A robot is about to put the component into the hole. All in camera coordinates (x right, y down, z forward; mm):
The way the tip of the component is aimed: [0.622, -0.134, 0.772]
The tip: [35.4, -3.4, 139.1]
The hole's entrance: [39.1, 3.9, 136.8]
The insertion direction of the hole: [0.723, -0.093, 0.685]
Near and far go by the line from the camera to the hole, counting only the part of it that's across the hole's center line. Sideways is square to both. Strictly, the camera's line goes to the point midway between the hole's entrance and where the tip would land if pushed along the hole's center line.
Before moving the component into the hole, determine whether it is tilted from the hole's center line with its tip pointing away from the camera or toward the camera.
away
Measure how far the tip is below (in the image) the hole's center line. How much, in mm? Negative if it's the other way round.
-7.8
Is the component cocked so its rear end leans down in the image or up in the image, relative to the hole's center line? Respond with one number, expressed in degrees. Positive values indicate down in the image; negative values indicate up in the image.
4
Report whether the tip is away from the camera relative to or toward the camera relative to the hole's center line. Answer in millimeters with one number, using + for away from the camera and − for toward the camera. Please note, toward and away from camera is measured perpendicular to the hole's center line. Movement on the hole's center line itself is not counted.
3.0
